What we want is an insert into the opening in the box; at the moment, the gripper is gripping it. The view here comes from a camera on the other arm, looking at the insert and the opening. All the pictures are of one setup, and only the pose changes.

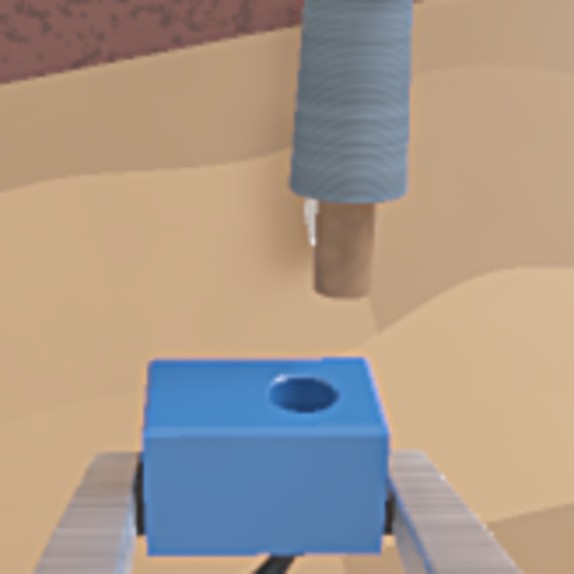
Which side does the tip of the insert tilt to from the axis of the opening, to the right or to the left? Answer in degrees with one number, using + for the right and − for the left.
-1

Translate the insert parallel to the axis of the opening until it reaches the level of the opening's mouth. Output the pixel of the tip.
(338, 360)

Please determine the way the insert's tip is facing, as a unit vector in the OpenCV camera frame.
[-0.01, 0.95, 0.31]

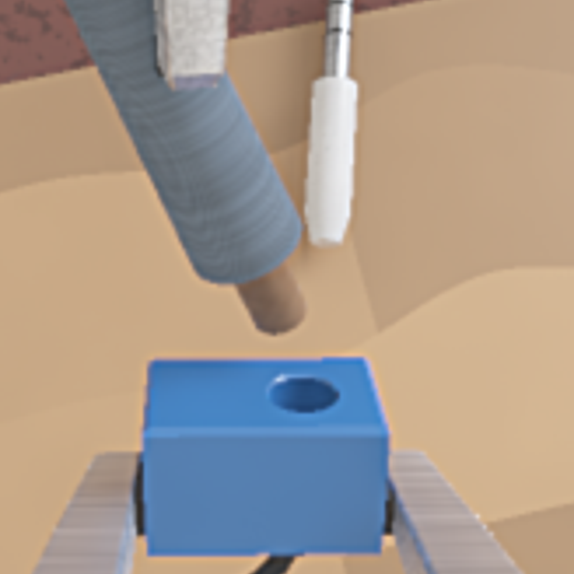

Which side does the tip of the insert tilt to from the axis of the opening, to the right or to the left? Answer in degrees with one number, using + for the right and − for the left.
20

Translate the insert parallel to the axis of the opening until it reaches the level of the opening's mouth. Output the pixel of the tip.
(280, 358)

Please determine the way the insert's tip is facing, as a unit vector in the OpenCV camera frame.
[0.39, 0.70, 0.60]

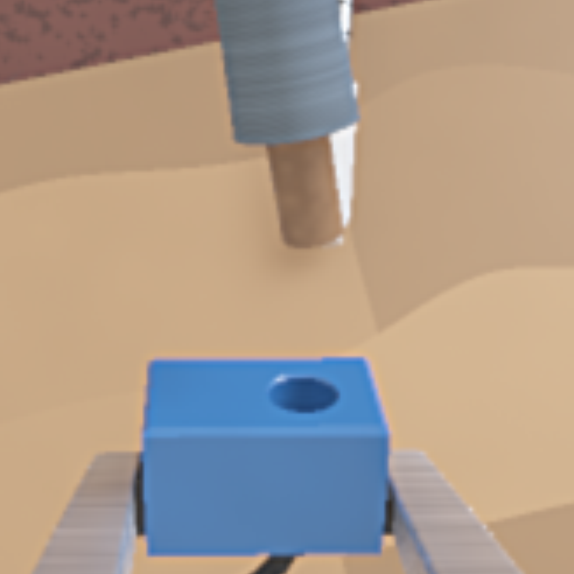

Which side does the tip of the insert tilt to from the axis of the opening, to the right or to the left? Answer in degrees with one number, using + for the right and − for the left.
10

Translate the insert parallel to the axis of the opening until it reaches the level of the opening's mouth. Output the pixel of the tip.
(308, 386)

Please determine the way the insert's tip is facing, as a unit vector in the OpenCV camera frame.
[0.19, 0.93, 0.31]
